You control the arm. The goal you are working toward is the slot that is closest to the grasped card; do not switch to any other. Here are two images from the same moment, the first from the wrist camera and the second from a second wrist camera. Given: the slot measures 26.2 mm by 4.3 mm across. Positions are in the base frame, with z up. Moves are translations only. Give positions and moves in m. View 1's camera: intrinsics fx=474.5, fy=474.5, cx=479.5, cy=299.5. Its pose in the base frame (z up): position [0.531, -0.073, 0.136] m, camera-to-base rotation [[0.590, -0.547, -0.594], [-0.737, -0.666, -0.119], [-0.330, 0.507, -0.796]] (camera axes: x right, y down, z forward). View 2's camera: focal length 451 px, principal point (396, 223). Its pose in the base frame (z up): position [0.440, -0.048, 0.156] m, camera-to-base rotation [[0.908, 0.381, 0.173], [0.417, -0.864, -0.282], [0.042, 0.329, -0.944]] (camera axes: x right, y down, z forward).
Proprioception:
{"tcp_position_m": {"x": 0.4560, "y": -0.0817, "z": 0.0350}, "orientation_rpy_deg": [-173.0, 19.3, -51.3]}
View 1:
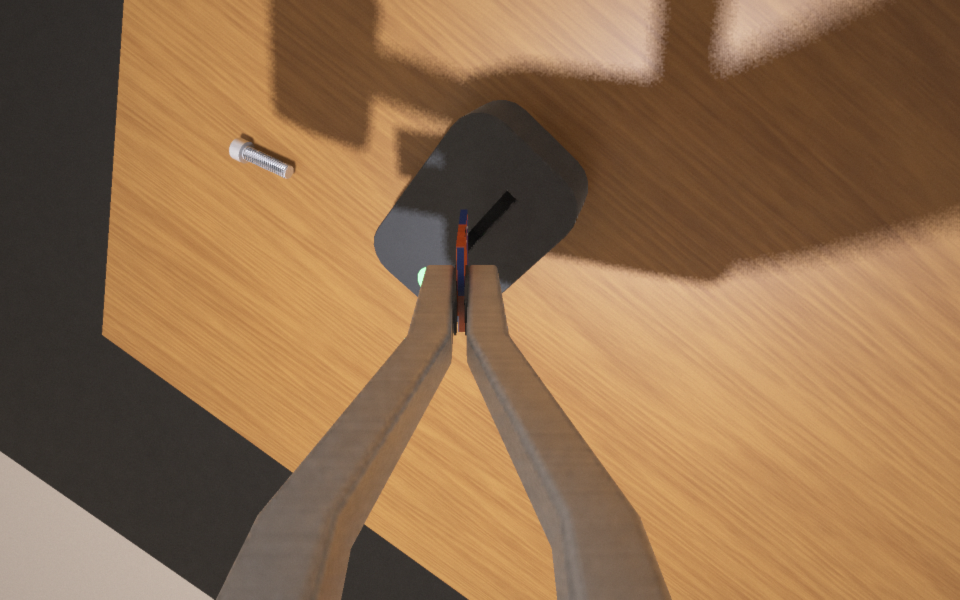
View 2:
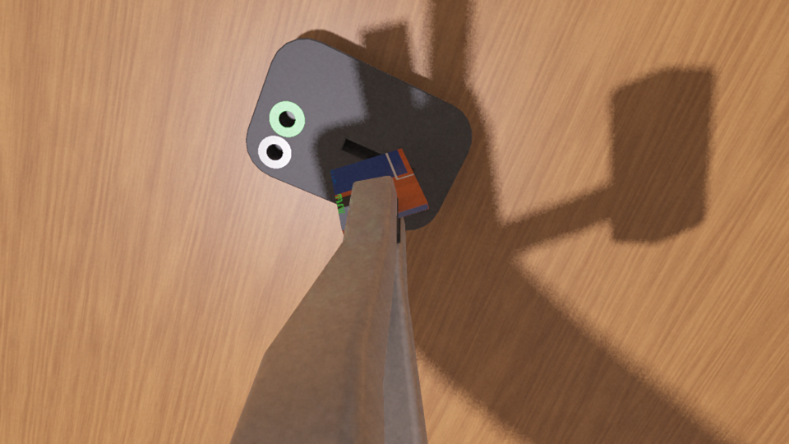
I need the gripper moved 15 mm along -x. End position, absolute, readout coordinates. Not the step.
{"x": 0.4410, "y": -0.0817, "z": 0.0350}
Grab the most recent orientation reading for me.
[-173.0, 19.3, -51.3]
